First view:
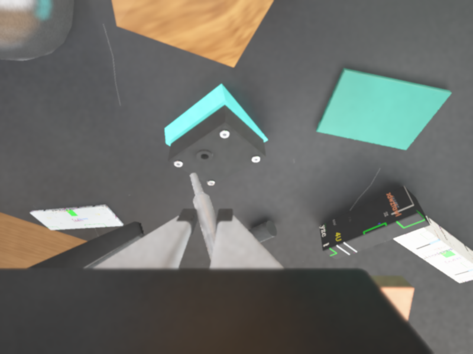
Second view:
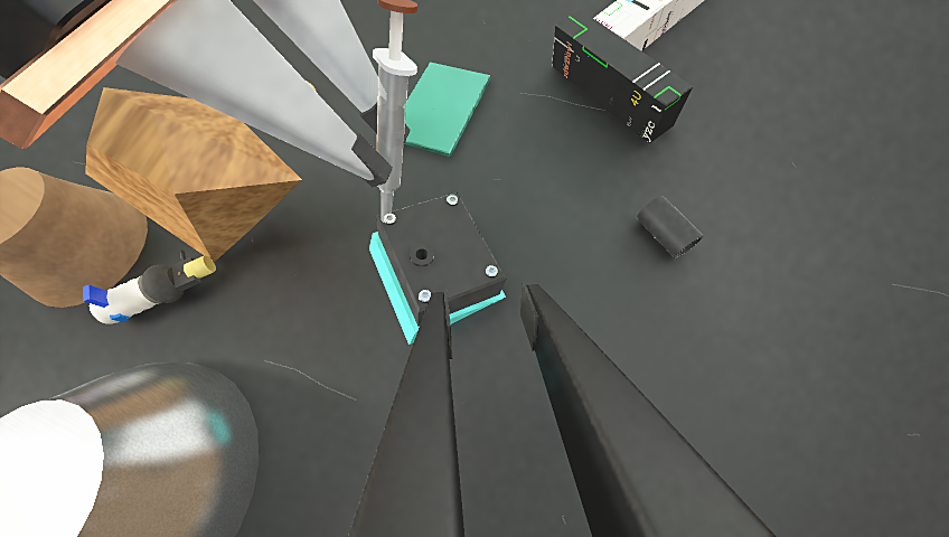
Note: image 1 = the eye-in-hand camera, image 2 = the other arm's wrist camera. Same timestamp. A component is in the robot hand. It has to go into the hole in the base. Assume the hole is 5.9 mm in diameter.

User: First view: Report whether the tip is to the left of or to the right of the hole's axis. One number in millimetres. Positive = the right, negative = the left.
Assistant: -6.3
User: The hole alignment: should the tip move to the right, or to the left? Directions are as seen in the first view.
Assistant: Right
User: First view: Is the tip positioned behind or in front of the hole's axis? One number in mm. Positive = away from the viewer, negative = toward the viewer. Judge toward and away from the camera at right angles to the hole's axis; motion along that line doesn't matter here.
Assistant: -13.4
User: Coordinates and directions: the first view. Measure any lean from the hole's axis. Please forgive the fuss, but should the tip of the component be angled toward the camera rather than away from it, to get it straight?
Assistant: Yes
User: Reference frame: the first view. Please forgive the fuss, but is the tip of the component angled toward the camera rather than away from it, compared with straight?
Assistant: No
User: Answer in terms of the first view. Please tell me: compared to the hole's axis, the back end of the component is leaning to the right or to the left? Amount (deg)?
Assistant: 17° right
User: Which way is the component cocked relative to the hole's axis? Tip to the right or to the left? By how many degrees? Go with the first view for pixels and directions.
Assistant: 17° left
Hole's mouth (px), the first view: [204, 156]
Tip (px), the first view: [193, 175]
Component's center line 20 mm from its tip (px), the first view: [202, 202]
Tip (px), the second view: [386, 220]
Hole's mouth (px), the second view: [421, 254]
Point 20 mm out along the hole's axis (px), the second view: [422, 230]
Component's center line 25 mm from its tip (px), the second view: [388, 165]
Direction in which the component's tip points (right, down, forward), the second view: [-0.19, 0.71, 0.67]
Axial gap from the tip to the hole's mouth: 26.1 mm
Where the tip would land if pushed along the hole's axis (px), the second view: [389, 253]
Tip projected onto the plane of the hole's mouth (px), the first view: [195, 142]
